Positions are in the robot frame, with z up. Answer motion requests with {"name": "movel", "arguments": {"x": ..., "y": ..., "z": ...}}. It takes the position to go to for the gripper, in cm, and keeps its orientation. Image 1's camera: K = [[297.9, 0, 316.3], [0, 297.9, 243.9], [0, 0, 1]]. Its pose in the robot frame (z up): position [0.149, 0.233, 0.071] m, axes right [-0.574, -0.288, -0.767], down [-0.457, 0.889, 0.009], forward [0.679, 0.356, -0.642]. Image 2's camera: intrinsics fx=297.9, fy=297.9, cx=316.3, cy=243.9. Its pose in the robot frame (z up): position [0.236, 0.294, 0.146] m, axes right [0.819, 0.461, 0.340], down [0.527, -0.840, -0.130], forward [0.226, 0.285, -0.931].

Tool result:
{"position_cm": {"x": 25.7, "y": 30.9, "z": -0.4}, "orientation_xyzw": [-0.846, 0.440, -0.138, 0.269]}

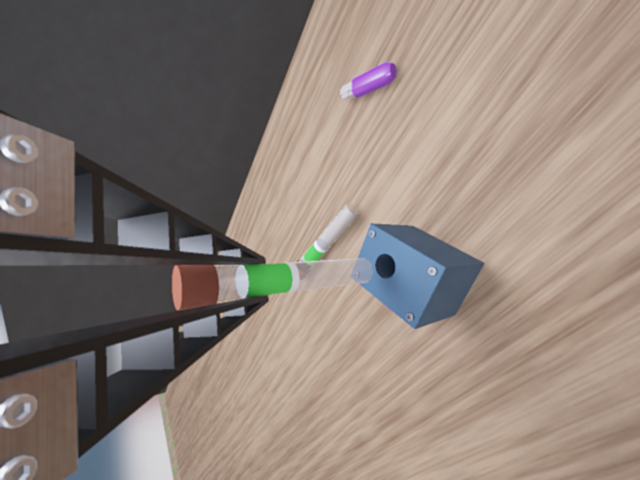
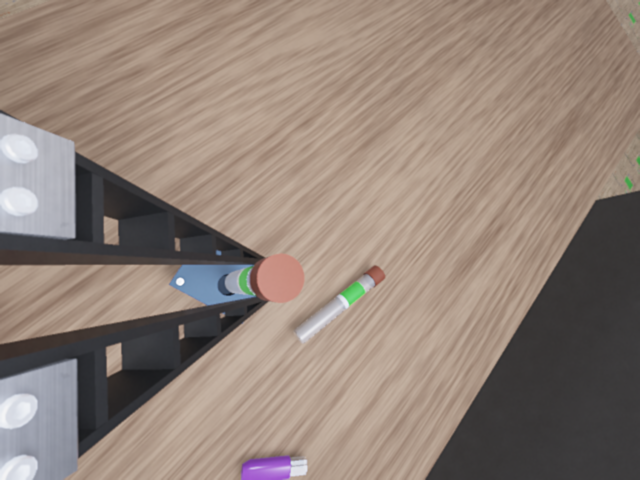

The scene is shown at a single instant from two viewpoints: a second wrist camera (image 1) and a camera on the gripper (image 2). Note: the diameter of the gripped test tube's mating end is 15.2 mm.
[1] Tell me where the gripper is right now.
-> {"x": 25.7, "y": 30.9, "z": -0.4}

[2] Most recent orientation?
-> [-0.846, 0.440, -0.138, 0.269]

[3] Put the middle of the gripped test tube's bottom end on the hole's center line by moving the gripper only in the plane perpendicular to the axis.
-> {"name": "movel", "arguments": {"x": 25.5, "y": 30.6, "z": -0.4}}
